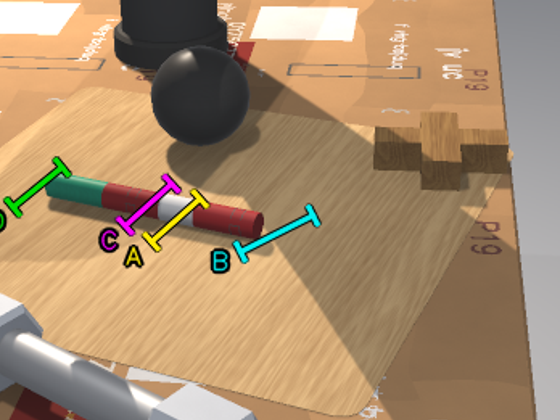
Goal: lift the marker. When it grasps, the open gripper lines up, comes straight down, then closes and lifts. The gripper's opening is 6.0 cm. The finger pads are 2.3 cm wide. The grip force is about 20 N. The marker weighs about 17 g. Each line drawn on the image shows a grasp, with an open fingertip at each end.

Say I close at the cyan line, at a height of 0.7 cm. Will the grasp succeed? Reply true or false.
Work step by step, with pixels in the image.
Open fingertips: (240, 251) and (312, 215)
Way in: clear.
The fingers overlap it by 0.8 cm from their tips.
They only catch its edge, so the first finger pushes it aside.
Answer: false
